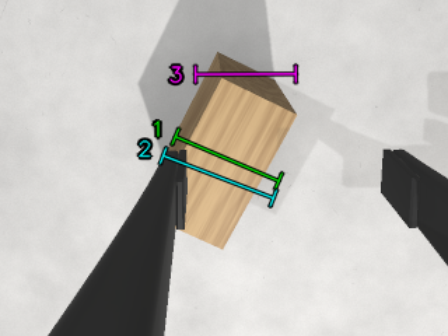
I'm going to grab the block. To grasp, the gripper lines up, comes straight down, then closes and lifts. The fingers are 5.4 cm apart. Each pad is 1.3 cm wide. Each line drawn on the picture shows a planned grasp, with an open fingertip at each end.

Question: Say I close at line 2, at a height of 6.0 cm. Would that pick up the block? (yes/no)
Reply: no
